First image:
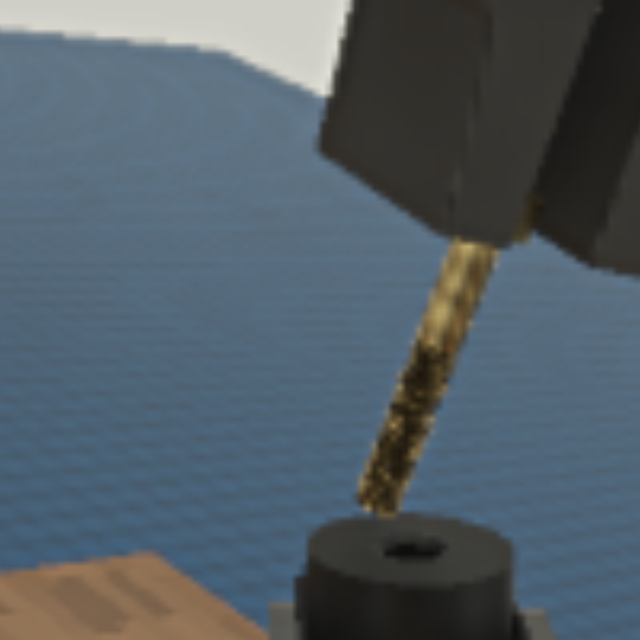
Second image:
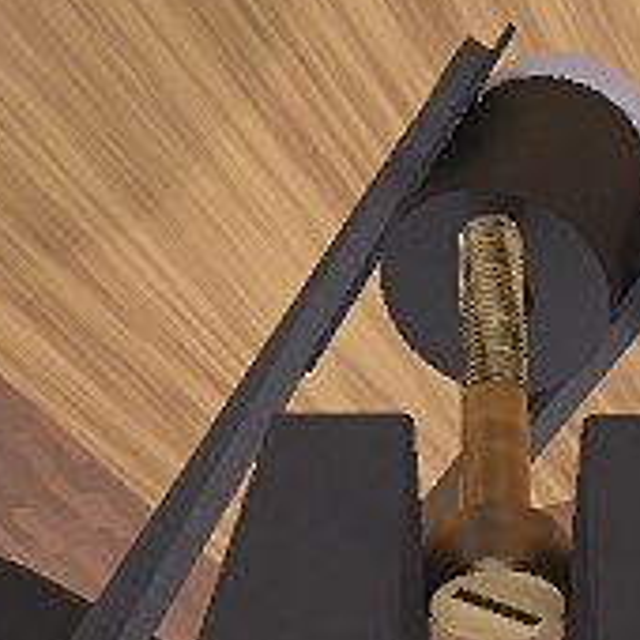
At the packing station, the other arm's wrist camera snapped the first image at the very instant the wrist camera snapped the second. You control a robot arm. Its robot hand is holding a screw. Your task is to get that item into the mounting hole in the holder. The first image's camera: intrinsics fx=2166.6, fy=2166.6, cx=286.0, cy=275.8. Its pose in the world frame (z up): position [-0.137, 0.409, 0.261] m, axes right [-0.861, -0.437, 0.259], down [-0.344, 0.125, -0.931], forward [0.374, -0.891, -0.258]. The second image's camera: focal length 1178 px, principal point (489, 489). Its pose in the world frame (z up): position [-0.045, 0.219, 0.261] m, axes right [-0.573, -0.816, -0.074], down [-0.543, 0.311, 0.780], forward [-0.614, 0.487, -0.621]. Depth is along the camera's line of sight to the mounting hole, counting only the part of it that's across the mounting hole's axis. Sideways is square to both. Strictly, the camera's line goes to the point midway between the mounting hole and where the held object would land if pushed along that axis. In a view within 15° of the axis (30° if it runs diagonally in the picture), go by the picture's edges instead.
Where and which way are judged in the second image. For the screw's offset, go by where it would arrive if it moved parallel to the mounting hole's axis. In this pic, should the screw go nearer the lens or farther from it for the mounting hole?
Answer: Farther
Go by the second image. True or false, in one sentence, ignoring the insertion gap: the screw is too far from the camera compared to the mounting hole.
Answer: False, it is not too far from the camera.
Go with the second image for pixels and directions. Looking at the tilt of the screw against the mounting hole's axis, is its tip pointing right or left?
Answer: left
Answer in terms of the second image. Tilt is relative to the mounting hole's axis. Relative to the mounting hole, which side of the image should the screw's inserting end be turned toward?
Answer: Right
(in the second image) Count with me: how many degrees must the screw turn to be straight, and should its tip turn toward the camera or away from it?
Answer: 3 degrees, away from the camera.
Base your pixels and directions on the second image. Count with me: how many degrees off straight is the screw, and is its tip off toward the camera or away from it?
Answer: 3 degrees, toward the camera.
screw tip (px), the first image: (375, 506)
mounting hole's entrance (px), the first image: (411, 547)
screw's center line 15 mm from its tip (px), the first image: (440, 338)
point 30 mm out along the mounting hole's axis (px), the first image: (428, 173)
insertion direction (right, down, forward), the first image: [-0.03, 0.97, 0.22]
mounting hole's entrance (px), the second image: (493, 298)
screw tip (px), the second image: (491, 236)
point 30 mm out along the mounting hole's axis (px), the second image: (348, 612)
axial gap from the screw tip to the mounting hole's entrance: 2 mm
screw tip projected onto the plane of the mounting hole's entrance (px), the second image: (496, 224)
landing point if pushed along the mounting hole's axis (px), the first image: (374, 524)
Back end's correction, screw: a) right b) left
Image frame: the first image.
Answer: b
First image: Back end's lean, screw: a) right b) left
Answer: a
